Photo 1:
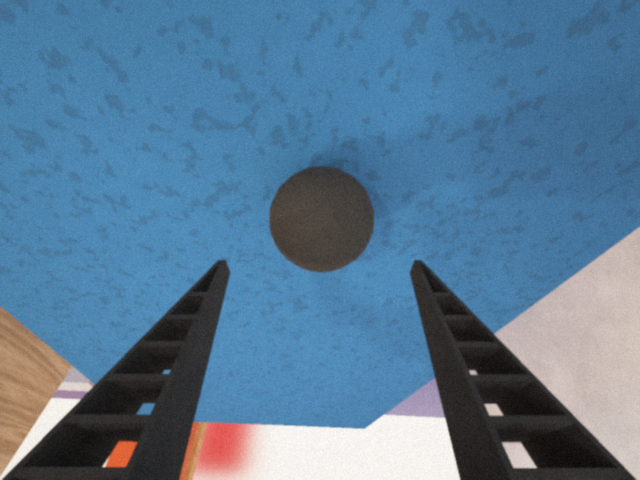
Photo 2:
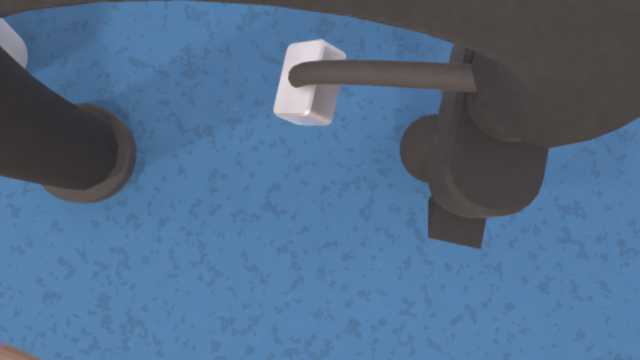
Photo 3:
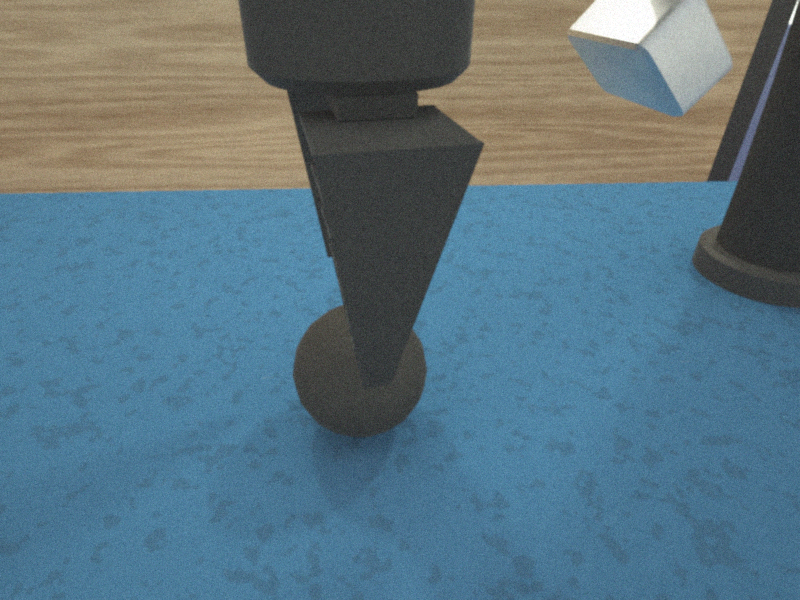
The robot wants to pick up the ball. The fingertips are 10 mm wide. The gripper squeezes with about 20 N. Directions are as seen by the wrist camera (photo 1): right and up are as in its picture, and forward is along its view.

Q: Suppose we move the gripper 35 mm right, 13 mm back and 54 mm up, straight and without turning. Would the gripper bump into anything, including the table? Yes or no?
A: No

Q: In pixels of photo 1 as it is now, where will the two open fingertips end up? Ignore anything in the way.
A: (295, 149) and (499, 150)

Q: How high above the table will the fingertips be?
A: 36 mm

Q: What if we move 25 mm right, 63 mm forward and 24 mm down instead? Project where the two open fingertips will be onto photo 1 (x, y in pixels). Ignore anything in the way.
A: (291, 289) and (415, 289)

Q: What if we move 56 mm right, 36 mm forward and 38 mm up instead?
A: (335, 201) and (479, 201)

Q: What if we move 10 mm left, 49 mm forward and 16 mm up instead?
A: (238, 236) and (372, 236)

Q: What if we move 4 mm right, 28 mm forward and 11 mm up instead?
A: (251, 242) and (402, 243)

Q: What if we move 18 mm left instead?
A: (192, 266) and (376, 266)

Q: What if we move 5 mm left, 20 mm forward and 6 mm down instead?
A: (230, 273) and (390, 273)

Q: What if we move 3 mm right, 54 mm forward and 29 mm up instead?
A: (258, 217) and (388, 217)

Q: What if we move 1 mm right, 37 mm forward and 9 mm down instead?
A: (249, 274) and (393, 275)
